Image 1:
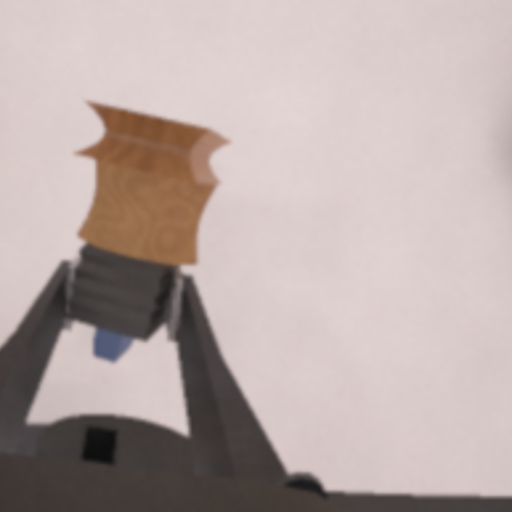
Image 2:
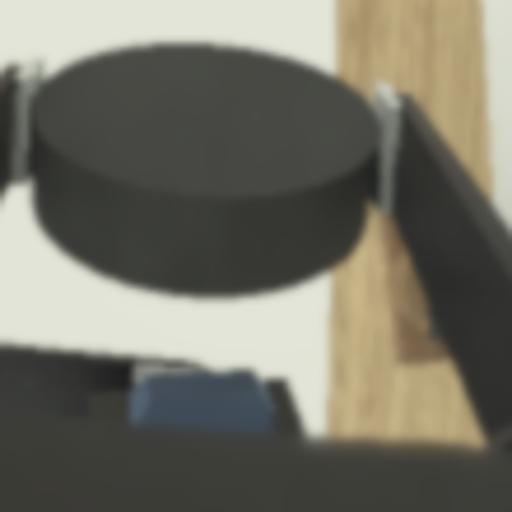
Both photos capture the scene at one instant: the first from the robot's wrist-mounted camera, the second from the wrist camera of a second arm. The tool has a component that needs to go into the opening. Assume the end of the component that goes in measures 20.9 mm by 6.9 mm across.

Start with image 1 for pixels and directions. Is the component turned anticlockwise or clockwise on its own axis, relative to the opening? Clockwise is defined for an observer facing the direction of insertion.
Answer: Clockwise
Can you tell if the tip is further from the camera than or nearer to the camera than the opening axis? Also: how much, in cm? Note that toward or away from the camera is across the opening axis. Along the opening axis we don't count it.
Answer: Further, 0.22 cm
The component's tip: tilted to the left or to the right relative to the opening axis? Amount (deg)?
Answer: Left, 4 degrees
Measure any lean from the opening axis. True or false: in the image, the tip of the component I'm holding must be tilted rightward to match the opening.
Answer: True
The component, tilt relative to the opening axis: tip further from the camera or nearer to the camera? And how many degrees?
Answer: Nearer, 1 degree
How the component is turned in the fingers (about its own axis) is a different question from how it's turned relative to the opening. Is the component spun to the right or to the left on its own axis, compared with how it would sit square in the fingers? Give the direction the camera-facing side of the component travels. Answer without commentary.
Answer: Left
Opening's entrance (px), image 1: (100, 444)
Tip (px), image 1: (112, 352)
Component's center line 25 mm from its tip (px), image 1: (134, 259)
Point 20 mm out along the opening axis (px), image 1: (112, 375)
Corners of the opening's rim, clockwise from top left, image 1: (86, 425), (117, 430), (114, 466), (80, 460)
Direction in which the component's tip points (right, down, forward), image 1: [-0.23, 0.96, 0.15]
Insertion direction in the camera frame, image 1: [-0.17, 0.97, 0.17]
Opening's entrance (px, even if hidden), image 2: (197, 235)
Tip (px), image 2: (202, 383)
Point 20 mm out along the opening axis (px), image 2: (189, 349)
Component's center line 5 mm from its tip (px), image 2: (201, 407)
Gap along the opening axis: 2.55 cm
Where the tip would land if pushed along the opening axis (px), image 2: (213, 239)
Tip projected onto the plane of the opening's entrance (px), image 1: (97, 440)
